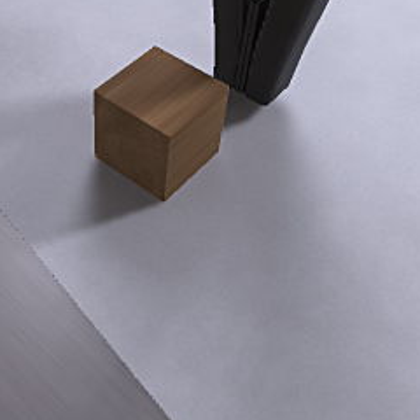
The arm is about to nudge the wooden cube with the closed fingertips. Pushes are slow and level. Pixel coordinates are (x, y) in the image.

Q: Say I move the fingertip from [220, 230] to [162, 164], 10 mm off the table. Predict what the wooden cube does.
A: It slides, and turns clockwise by about 25° (seen from above).
